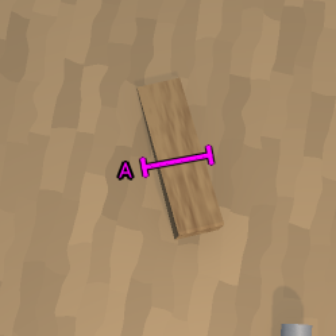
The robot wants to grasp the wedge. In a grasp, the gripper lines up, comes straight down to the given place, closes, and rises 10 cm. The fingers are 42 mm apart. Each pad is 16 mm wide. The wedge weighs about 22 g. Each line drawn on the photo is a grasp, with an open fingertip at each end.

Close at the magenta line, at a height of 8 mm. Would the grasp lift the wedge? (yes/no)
yes
